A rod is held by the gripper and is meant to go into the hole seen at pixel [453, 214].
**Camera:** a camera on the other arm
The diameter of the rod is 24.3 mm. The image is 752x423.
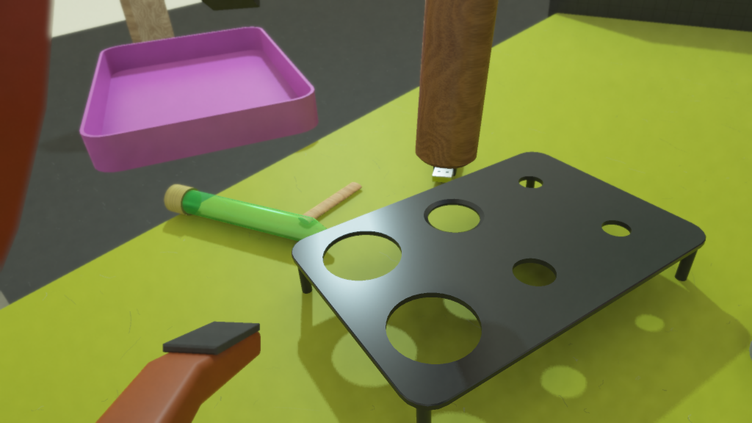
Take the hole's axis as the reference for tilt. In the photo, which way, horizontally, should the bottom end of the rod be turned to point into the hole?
Right
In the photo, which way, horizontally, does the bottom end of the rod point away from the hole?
Left
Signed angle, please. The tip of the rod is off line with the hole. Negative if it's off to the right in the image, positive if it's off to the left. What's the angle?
4°
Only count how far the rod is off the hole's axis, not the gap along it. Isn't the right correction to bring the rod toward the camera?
No
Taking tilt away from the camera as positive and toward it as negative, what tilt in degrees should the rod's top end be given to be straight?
-3°
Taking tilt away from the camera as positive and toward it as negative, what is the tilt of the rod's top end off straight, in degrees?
+3°
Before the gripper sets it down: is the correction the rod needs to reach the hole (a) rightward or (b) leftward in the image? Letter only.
a
